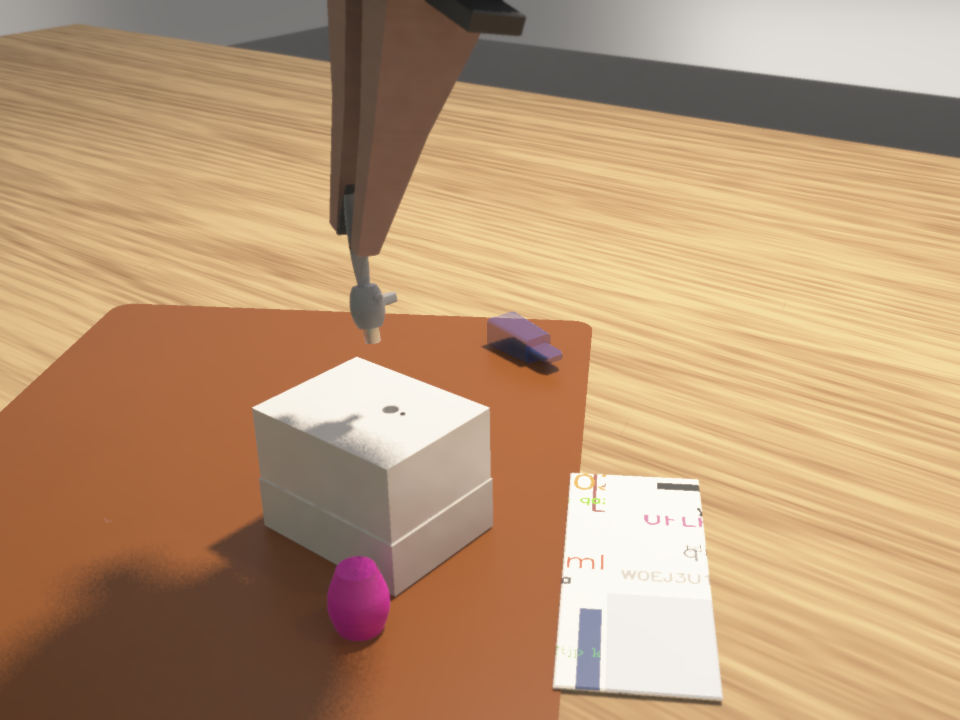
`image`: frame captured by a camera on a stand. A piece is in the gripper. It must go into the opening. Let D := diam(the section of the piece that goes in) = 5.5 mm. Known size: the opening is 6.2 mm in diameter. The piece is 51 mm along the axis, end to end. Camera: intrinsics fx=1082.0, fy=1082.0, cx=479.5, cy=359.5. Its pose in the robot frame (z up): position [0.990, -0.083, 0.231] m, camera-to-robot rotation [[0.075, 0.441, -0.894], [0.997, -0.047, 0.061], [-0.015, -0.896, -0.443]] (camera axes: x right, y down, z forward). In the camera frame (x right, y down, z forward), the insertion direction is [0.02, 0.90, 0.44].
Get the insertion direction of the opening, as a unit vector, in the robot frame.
[0.00, 0.00, -1.00]
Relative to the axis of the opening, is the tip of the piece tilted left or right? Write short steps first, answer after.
Tip at [372, 342]
50 mm back along its center line: [350, 197]
If it were straight, that would be at [363, 202]
The difference has a component of 13.6 px left
At about 3.06 px/mm, that's 13.6 / 3.06 = 4.4 mm
Its top leans asin(4.4 / 50) = 5° that way, so its tip points right
Answer: right
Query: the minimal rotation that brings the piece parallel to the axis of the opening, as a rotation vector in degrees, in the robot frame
[-6, 12, 0]
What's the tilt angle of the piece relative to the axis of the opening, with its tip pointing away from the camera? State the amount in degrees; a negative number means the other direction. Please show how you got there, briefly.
If it were straight, the piece would be seen about 65° from end-on
It's seen about 77° from end-on
Its top leans 77 - 65 = 12° farther from the camera, so its tip points closer to the camera
Answer: -12
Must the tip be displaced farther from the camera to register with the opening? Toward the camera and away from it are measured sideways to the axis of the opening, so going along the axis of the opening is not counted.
yes
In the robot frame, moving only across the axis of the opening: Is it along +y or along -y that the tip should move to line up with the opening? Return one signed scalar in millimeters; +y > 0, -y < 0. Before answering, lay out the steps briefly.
Move right ≈ 4.6 mm, along [-0.03, 1.00, 0.00]
Move farther from the camera ≈ 5.0 mm, along [-1.00, -0.03, 0.00]
y: 4.6 × 1.0 + 5.0 × -0.03 = 4.4 mm
Answer: 4.4
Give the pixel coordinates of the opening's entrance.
[390, 409]
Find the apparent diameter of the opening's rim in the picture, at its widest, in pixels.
17
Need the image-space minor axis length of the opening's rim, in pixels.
8
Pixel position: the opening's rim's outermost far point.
[390, 405]
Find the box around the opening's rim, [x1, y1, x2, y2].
[381, 405, 398, 413]
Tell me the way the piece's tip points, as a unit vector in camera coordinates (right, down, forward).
[0.13, 0.96, 0.25]
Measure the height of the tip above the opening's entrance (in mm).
29.5
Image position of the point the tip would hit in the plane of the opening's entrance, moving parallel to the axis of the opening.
[377, 416]
